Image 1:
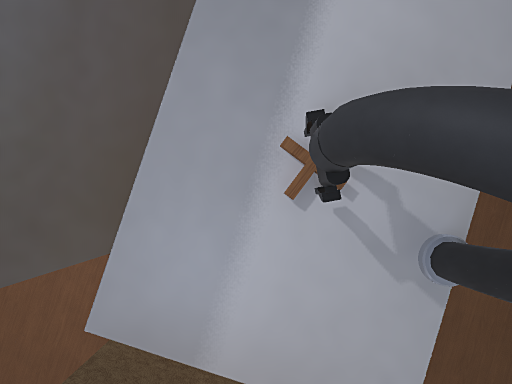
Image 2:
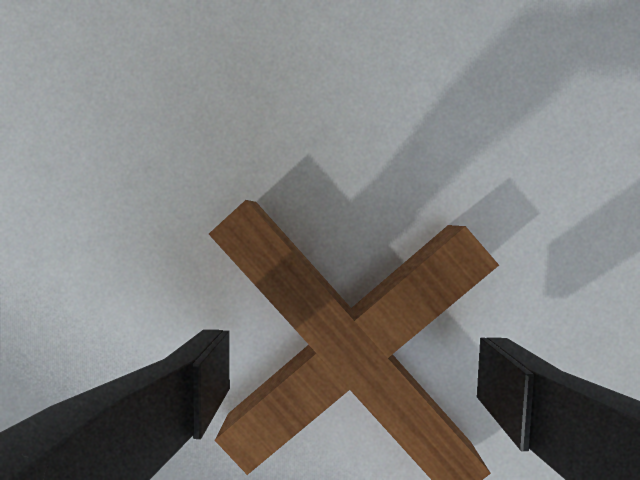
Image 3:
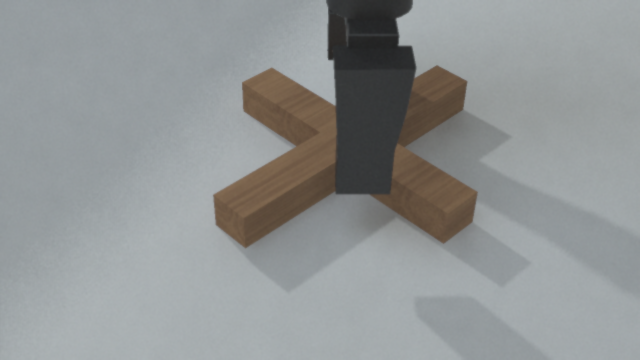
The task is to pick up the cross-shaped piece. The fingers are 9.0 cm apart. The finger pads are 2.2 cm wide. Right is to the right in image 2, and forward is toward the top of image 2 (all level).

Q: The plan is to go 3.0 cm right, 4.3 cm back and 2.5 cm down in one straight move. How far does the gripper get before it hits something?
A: About 2.4 cm
